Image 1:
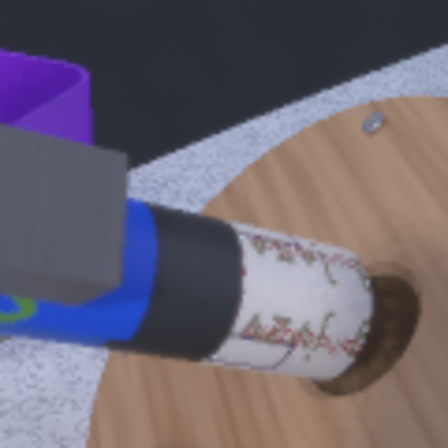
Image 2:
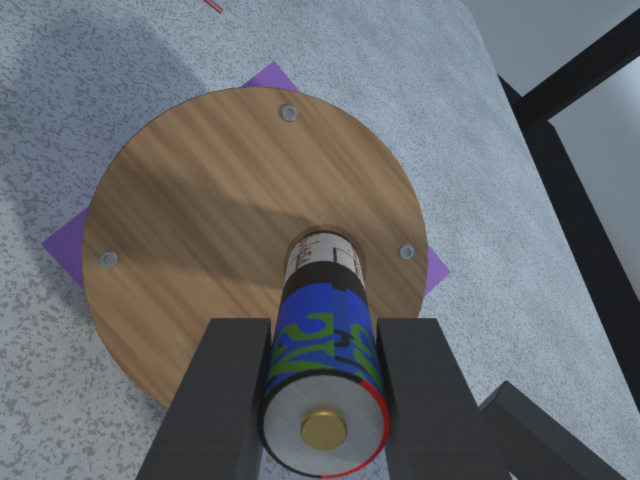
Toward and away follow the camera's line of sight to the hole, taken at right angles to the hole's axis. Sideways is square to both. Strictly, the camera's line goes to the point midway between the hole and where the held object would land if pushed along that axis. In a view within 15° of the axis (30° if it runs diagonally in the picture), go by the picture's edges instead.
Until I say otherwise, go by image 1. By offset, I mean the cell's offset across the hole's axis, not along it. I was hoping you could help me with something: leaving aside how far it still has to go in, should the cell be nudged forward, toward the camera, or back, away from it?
forward
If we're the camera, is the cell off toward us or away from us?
away from us
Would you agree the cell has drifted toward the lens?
No
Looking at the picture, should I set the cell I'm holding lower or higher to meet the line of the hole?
higher
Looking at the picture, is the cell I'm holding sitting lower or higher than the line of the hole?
lower
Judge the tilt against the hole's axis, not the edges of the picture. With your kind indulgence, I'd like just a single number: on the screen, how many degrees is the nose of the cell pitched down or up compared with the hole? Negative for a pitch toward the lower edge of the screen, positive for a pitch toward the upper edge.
+23°
